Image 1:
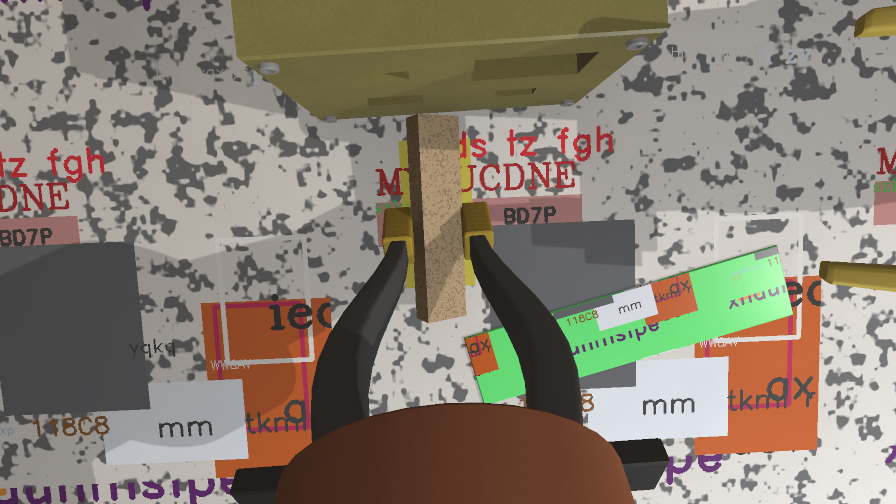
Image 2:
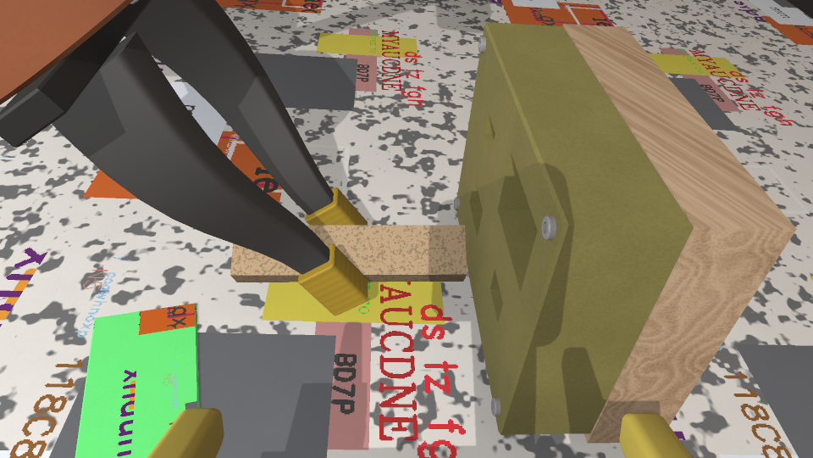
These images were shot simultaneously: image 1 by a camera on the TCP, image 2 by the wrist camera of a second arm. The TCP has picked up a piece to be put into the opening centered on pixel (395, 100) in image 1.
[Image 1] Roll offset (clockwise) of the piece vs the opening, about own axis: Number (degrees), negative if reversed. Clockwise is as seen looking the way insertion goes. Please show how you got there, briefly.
Across its leading end, its midline runs from (411, 115) to (451, 117)
Matched to the opening, that would run from (409, 117) to (455, 115)
So it's rolled about 31° clockwise
Answer: 31

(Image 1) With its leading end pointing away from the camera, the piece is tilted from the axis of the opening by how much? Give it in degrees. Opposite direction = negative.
-3

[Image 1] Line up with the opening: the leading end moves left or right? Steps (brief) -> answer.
Leading end at (432, 116), opening at (395, 100)
Gap along the axis ≈ 4.2 mm
Pushed straight in, it lands at (431, 105)
Its miss has a component of 35.5 px right
Scale that way ≈ 2.79 px/mm
Offset = 35.5 / 2.79 = 12.7 mm
Answer: Left

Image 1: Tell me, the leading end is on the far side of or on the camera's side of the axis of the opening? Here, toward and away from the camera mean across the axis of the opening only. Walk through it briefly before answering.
Image 1: leading end at (432, 116), opening at (395, 100)
Image 2: leading end at (464, 253), opening at (475, 206)
Let g be the gap along the axis, d the offset away from image 1's camera, and s the offset to the right in image 1
s ≈ 12.7 mm
In image 1 it looks 6.3 mm out along the axis: 0.97 g + 0.23 d - 0.01 s = 6.3
In image 2 it looks 16.0 mm across the axis (down is positive): 0.76 d + 0.65 s = 16.0
Solving: g = 4.2 mm, d = 10.2 mm
Answer: Far side

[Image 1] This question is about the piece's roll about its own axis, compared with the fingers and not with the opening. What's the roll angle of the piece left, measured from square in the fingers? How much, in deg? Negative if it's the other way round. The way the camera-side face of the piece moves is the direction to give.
-31

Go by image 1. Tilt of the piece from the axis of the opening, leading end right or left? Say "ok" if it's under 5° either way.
ok

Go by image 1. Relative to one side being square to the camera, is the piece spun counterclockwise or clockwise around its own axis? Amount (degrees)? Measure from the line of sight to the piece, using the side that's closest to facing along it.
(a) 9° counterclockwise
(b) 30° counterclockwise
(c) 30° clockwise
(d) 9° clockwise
c
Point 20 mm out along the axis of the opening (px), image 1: (399, 158)
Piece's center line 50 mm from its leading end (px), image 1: (438, 250)
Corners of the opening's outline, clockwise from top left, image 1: (364, 98), (422, 94), (423, 102), (369, 106)
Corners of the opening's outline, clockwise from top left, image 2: (474, 175), (482, 210), (477, 238), (469, 202)
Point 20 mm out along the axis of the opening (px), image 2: (417, 205)
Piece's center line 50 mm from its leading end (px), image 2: (315, 253)
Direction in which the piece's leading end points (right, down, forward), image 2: [1.00, 0.00, 0.05]
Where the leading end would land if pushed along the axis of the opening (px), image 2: (476, 253)

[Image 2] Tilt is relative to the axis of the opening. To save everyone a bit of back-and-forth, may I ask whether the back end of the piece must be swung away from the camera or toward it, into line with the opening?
Toward

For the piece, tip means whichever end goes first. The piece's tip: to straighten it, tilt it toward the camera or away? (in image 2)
Away, by 3°.
